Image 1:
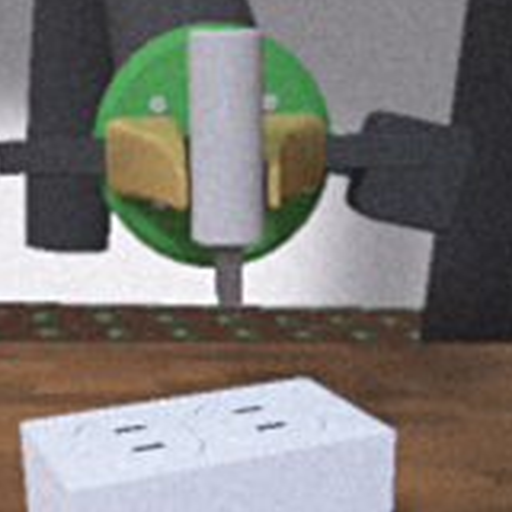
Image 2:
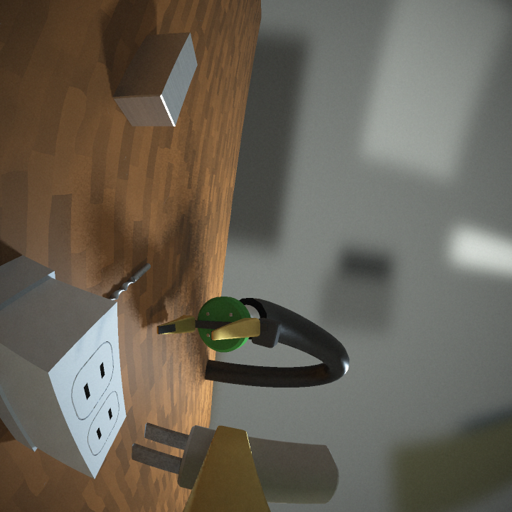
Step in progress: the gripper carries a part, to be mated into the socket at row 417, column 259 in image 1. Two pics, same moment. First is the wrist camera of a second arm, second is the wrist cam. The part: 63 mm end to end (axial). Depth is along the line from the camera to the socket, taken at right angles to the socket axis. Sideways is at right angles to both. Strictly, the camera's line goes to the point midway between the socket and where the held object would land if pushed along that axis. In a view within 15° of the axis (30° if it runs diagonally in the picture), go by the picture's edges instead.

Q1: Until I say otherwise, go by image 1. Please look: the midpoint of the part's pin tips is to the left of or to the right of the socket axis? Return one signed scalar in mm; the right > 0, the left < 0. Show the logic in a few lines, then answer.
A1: Tip at [228, 301], socket at [259, 417]
Gap along the axis ≈ 25.2 mm
Pushed straight in, it lands at [230, 397]
Its miss has a component of 29.4 px to the left
Scale that way ≈ 4.02 px/mm
Offset = 29.4 / 4.02 = 7.3 mm
Answer: -7.3
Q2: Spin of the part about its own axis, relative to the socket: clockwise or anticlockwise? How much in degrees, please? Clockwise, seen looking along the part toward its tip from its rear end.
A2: Clockwise, 21°
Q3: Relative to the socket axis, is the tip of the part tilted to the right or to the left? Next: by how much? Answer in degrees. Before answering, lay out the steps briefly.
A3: Tip at [228, 301]
50 mm back along its center line: [225, 88]
If it were straight, that would be at [225, 88]
The difference has a component of 0.1 px to the left
At about 4.34 px/mm, that's 0.1 / 4.34 = 0.0 mm
Its rear end leans asin(0.0 / 50) = 0° that way
Answer: 0°
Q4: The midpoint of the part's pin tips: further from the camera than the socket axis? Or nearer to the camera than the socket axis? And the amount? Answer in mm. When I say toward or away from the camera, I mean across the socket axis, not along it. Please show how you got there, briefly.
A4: Image 1: tip at [228, 301], socket at [259, 417]
Image 2: tip at [138, 440], socket at [94, 380]
Let g be the gap along the axis, d the offset away from image 1's camera, and s the offset to the right in image 1
s ≈ -7.3 mm
In image 1 it looks 28.9 mm out along the axis: 0.94 g + 0.35 d + 0.01 s = 28.9
In image 2 it looks 19.1 mm out along the axis: 0.91 g - 0.35 d - 0.2 s = 19.1
Solving: g = 25.2 mm, d = 15.1 mm
Answer: Further, 15.1 mm
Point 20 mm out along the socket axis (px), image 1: [259, 338]
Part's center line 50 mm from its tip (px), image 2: [290, 472]
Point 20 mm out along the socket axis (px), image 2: [141, 399]
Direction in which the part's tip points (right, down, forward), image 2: [-0.97, -0.23, -0.02]
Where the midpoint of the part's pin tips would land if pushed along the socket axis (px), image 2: [73, 411]
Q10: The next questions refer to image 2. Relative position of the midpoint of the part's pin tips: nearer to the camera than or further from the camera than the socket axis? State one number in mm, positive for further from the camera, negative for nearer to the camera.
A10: -8.6
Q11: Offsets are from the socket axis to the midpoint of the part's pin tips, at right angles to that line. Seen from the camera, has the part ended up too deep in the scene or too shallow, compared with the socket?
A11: Too shallow
